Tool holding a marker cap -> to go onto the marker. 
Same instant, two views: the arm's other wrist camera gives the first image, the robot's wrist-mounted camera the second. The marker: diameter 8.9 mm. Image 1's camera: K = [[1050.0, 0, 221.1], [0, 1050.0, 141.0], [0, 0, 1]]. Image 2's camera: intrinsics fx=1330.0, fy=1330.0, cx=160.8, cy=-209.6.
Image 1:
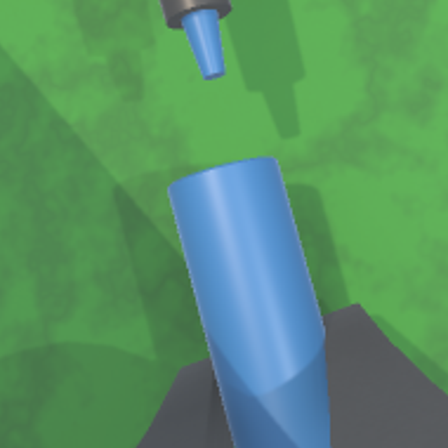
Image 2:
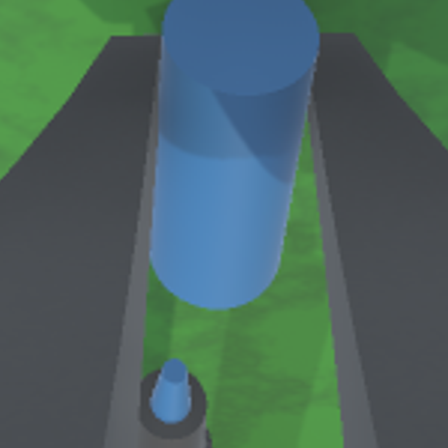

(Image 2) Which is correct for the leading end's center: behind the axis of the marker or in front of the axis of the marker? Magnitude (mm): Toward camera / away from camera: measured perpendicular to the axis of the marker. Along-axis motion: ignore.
behind, 9.2 mm
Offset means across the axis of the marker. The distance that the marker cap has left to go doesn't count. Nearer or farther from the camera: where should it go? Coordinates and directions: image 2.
nearer
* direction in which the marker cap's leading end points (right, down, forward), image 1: [-0.26, -0.95, 0.17]
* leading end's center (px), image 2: (214, 248)
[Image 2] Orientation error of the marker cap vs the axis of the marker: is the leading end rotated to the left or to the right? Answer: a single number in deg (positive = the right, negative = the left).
1
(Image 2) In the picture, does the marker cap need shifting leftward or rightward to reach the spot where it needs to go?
It needs shifting leftward.
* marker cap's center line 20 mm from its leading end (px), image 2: (228, 136)
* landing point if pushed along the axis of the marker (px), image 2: (207, 294)
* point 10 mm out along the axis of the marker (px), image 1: (235, 157)
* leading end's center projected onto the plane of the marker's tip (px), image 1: (202, 98)
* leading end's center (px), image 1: (221, 172)
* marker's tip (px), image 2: (174, 371)
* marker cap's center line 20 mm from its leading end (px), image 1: (264, 331)
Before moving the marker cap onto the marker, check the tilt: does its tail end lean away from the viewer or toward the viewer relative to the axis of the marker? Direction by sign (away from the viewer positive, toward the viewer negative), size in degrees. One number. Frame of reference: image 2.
1
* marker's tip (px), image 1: (214, 76)
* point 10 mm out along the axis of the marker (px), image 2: (180, 325)
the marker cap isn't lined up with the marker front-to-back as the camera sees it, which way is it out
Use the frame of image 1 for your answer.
back, away from the camera
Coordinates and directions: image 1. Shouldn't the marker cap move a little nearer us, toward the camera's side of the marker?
Yes
